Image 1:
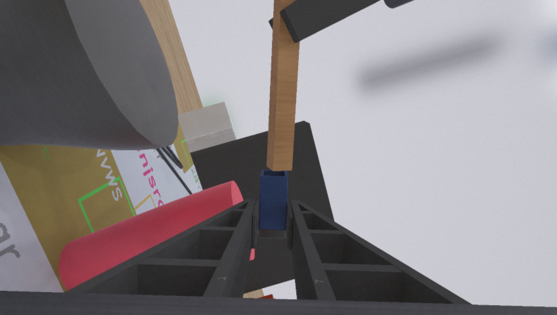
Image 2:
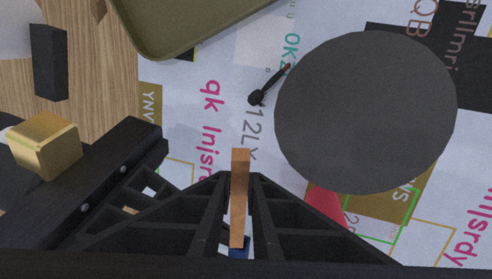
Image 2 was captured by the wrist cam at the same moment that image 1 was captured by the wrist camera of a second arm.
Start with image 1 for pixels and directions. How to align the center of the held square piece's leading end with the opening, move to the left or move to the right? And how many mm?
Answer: 1.8 mm left

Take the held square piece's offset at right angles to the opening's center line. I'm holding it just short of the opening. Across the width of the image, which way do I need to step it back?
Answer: To the left.

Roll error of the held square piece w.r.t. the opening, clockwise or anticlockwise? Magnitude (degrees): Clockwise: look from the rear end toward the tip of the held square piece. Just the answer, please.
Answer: 20° anticlockwise

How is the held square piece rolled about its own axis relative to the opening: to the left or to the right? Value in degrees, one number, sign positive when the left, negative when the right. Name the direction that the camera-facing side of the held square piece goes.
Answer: -20

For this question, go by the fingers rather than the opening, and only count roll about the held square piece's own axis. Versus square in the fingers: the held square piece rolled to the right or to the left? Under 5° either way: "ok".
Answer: ok

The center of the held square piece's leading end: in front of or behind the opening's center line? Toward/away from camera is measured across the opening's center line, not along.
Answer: In front

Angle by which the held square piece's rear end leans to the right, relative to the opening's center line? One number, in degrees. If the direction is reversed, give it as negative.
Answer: 1

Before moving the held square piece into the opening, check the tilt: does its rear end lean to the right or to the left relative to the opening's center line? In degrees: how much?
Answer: 1° right

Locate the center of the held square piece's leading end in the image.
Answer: (279, 168)

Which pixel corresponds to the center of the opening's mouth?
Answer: (274, 173)

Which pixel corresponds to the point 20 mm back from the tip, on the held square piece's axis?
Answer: (281, 116)

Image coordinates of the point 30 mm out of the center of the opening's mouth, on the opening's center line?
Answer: (277, 95)

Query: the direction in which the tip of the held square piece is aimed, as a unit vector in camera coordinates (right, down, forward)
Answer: [-0.05, 0.98, 0.19]

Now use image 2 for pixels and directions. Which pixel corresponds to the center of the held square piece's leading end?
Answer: (236, 241)

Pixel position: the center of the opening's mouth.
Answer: (239, 241)

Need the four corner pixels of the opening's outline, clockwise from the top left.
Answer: (235, 233), (248, 238), (243, 250), (230, 245)

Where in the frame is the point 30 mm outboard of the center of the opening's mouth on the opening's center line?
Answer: (241, 211)

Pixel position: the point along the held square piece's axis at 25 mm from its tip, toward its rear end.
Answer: (237, 216)

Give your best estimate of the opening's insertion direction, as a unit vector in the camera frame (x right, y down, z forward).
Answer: [-0.05, 0.77, 0.63]

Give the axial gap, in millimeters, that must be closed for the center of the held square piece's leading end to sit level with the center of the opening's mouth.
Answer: 2.4 mm

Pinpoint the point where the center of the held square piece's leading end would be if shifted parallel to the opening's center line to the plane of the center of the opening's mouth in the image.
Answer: (236, 243)

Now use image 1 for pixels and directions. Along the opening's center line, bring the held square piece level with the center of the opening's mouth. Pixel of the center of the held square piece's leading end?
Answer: (278, 174)

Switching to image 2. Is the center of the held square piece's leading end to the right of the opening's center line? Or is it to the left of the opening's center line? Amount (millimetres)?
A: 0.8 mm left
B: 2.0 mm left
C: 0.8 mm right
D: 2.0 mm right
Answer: B

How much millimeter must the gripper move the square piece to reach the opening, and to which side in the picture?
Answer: 2.0 mm to the right

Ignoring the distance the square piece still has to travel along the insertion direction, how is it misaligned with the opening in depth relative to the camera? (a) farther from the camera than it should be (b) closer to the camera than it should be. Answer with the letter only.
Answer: b

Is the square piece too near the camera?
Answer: Yes
